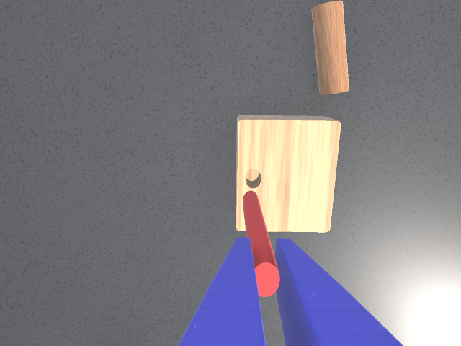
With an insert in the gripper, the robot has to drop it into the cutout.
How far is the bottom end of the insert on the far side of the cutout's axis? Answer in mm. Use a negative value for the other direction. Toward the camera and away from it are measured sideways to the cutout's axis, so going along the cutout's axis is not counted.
3

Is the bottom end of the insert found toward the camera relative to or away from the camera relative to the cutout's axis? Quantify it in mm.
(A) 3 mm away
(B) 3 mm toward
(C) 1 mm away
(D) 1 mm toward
A

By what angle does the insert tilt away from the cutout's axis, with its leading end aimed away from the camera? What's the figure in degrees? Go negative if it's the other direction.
2

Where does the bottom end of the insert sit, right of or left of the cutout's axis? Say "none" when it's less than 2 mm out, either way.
Left

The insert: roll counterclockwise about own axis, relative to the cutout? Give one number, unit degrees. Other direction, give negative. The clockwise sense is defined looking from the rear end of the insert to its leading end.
0

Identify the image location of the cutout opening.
(253,178)

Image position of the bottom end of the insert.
(250,200)

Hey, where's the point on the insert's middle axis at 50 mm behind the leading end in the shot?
(258,240)

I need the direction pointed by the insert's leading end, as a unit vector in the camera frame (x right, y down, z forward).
[0.00, -0.22, 0.98]

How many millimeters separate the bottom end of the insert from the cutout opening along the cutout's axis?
32 mm

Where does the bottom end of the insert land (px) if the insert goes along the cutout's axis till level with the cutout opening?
(247,183)

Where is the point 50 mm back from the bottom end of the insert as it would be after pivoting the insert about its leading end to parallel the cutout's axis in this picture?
(257,245)

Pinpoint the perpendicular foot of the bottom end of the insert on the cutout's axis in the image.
(256,195)
